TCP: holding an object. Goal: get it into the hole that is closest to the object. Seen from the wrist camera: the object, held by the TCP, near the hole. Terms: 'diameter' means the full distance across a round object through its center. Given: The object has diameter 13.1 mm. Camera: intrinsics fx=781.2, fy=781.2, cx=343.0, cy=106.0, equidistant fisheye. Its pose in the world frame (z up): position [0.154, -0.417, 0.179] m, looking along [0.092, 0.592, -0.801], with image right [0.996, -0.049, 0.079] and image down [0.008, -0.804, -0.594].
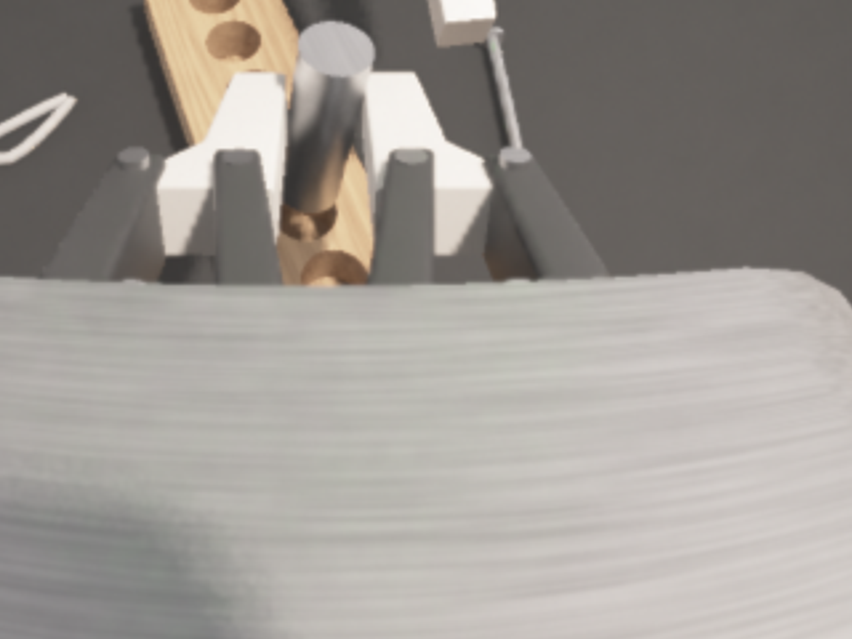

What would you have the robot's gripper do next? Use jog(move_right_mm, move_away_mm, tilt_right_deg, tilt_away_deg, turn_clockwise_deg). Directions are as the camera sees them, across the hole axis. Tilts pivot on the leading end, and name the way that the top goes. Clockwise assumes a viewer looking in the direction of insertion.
jog(-0.3, 6.2, -4, -5, 0)

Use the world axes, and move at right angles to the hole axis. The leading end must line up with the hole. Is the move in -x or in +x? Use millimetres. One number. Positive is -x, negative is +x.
0

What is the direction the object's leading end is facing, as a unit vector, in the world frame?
[-0.07, -0.08, -0.99]

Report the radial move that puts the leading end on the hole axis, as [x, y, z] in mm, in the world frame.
[0.3, 6.2, 0.0]

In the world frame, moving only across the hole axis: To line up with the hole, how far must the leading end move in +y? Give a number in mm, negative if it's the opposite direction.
6
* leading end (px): (308, 186)
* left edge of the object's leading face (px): (277, 183)
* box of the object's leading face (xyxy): [277, 162, 339, 213]
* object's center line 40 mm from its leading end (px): (335, 51)
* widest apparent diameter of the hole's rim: 65 px
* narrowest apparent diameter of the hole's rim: 57 px
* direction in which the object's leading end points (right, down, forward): [-0.15, 0.65, 0.74]
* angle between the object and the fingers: 67°
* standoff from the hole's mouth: 22 mm
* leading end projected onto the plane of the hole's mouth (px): (304, 235)
